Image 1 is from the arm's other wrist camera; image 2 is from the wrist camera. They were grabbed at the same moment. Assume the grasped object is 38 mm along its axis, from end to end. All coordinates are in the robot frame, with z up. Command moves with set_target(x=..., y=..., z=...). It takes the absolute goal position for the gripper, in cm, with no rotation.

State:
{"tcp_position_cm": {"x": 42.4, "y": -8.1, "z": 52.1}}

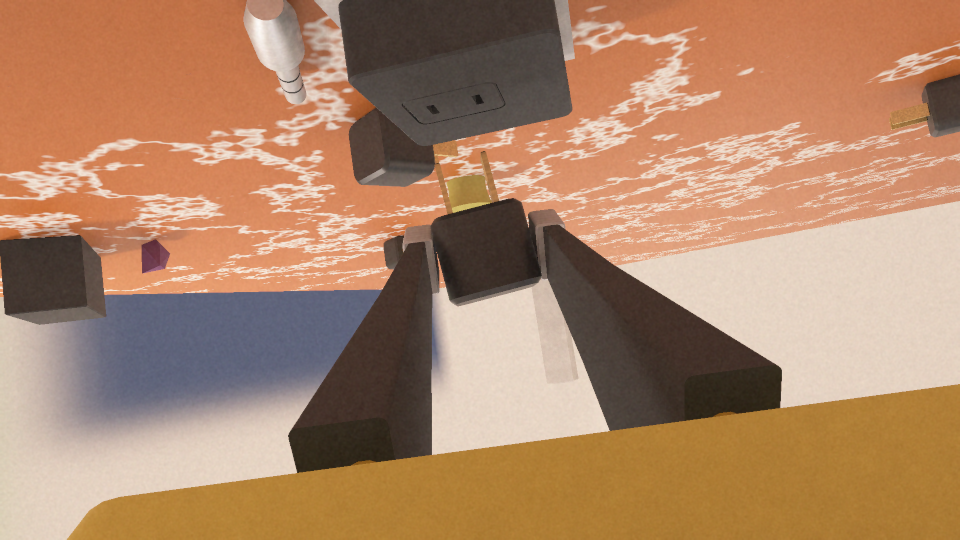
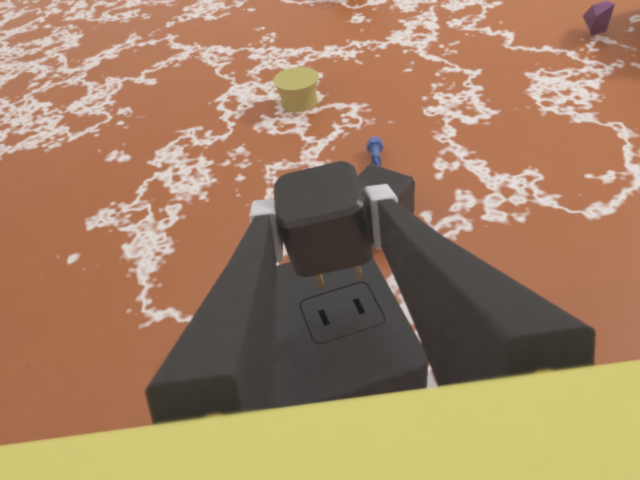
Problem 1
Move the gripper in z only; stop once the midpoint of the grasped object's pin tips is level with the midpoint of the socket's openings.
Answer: set_target(x=42.4, y=-8.1, z=50.6)
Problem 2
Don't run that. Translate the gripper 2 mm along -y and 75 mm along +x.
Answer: set_target(x=49.9, y=-8.3, z=52.1)
